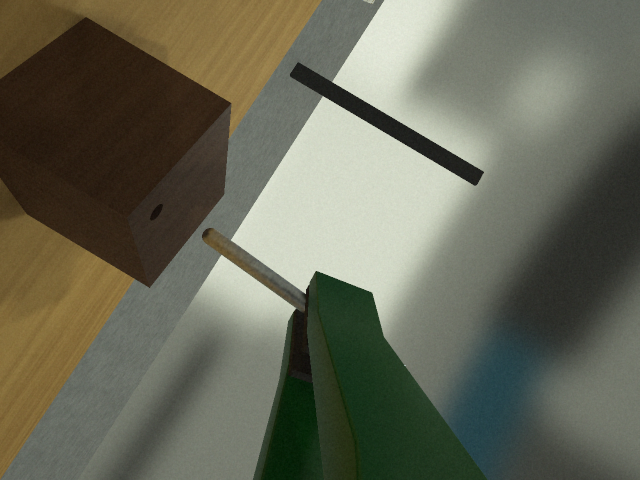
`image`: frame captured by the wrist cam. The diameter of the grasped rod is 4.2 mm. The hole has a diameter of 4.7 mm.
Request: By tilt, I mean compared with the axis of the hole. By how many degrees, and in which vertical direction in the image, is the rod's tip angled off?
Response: 4.8° up

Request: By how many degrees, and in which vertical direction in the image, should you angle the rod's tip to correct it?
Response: 4.8° down

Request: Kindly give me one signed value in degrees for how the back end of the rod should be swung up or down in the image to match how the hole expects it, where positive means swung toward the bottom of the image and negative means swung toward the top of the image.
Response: -4.8°

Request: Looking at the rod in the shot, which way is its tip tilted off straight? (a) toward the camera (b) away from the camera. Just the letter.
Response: a

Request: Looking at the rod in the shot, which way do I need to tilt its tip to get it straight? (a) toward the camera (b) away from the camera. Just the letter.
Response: b

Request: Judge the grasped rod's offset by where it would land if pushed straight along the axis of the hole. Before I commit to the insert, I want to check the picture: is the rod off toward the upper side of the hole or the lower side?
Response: It's off toward the upper side in the picture.

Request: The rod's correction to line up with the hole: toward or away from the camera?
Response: Toward
